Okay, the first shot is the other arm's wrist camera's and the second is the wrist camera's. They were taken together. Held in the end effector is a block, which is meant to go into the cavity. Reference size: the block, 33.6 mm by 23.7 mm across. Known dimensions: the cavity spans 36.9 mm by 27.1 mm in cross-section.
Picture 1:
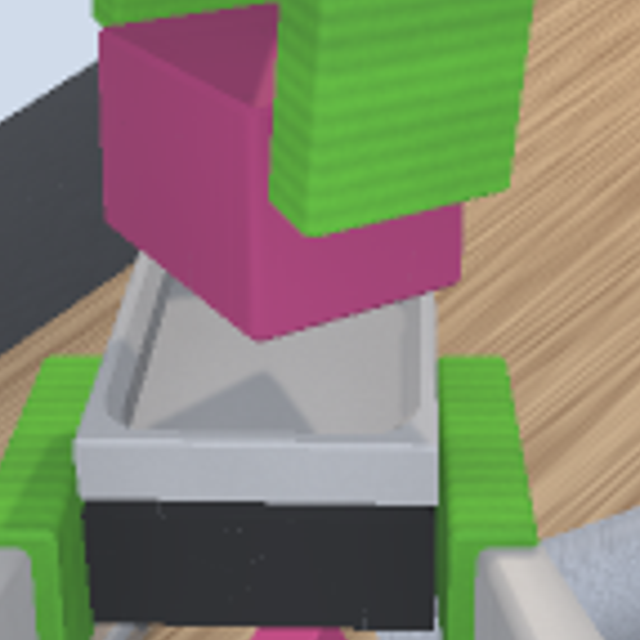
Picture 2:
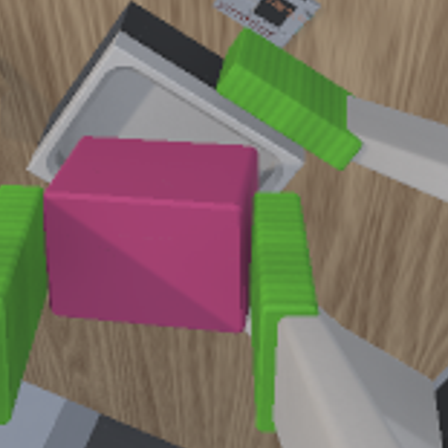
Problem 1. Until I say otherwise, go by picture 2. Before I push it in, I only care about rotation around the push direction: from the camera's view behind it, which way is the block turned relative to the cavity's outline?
Counterclockwise
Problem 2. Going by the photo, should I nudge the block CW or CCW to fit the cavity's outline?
Nudge it 36° CW.
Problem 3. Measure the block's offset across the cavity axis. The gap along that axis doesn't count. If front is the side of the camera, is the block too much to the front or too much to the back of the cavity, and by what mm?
Too much to the back, 0.7 mm.
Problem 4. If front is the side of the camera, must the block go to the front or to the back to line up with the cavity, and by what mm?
To the front, 0.7 mm.
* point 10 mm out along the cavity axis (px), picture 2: [158, 197]
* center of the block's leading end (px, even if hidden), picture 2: [170, 197]
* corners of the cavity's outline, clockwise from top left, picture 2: [119, 67], [282, 167], [204, 260], [47, 168]
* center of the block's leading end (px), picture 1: [274, 252]
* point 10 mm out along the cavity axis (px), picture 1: [274, 225]
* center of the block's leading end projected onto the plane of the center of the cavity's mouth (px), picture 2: [174, 172]
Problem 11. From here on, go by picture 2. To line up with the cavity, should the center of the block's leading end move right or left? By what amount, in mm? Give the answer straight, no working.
left, 2.2 mm
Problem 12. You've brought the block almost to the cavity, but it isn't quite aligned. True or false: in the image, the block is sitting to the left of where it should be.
False
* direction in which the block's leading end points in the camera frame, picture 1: [-0.01, 0.97, 0.24]
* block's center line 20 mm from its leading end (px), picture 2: [144, 258]
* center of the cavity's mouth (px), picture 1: [277, 307]
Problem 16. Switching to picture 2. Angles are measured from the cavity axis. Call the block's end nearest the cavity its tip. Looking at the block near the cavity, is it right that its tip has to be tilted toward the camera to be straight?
Yes
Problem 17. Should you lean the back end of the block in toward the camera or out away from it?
away
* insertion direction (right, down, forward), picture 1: [0.00, 0.93, 0.38]
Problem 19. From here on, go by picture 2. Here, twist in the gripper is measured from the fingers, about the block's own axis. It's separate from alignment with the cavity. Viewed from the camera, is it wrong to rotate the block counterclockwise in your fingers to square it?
Yes
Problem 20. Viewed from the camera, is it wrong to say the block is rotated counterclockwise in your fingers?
No
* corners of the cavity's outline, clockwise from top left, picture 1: [177, 215], [406, 218], [403, 424], [114, 418]
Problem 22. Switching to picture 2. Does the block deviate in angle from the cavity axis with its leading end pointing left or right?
right
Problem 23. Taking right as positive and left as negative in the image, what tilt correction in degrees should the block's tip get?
-7°
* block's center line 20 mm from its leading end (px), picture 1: [273, 63]
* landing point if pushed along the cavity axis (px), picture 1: [276, 319]
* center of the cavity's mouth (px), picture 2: [163, 167]
